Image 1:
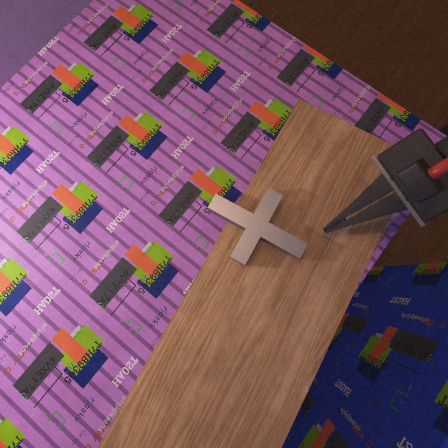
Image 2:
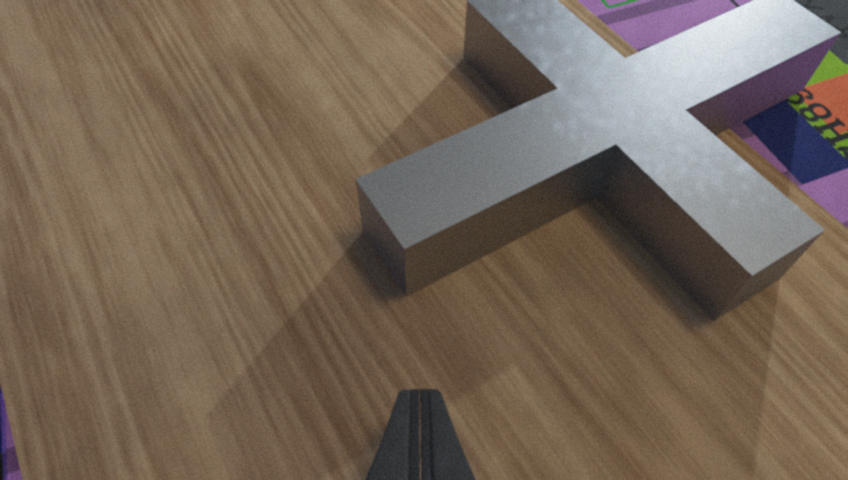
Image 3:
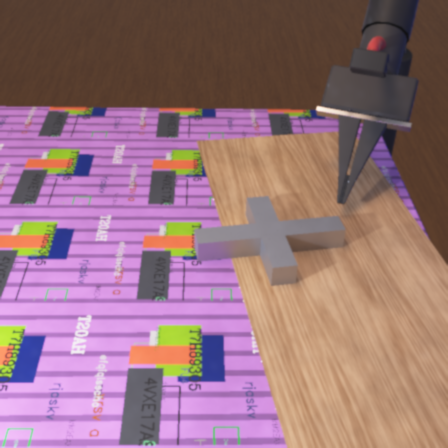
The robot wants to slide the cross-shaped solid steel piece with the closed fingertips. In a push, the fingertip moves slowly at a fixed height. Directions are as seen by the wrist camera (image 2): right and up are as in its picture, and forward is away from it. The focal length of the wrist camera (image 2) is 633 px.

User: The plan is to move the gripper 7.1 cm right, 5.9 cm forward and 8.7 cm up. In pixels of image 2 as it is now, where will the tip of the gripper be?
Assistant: (639, 82)

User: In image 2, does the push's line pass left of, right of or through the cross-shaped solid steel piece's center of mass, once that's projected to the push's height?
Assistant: Through it

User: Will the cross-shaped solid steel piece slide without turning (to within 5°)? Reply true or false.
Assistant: true

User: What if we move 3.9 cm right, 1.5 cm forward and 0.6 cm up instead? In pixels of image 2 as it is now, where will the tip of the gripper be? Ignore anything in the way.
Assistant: (571, 358)

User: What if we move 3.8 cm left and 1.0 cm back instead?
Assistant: (241, 407)

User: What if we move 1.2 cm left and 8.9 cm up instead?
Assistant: (367, 9)

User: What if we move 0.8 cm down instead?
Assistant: (419, 430)
